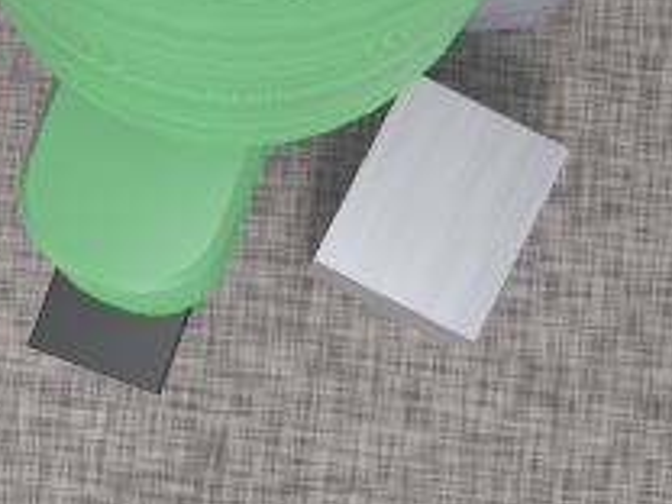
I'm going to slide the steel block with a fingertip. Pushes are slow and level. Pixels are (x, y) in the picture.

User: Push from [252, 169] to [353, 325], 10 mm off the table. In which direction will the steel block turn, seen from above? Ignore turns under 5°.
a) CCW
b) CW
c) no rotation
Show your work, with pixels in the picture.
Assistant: In the picture, it goes mostly down.
The center of mass is at [431, 214].
The push's line passes left of the center of mass.
Pushing down, left of the center of mass, turns it counterclockwise.
Answer: a
